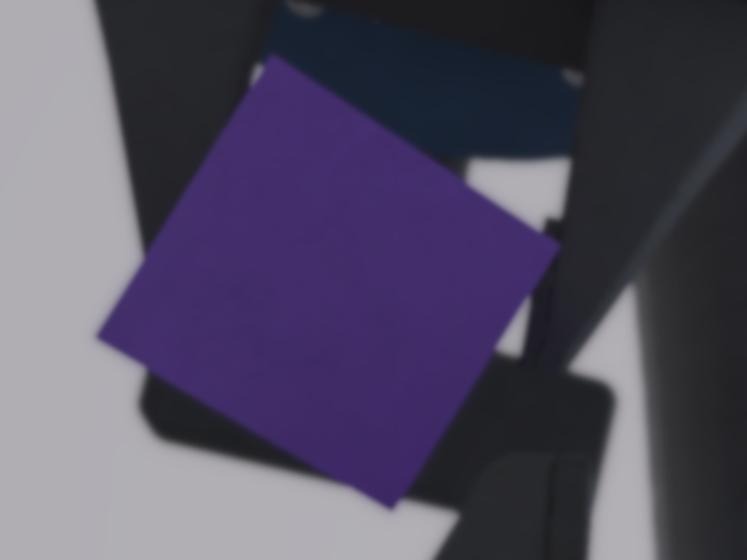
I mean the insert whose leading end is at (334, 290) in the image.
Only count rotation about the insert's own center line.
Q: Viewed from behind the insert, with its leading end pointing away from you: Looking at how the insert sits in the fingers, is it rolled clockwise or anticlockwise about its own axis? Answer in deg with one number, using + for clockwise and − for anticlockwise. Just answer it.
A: -21
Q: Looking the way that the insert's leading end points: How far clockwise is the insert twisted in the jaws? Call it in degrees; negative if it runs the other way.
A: -21
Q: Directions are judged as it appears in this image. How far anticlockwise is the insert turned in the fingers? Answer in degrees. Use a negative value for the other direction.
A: -21
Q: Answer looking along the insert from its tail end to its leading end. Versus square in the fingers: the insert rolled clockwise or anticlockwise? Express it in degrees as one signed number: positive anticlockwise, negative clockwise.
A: 21
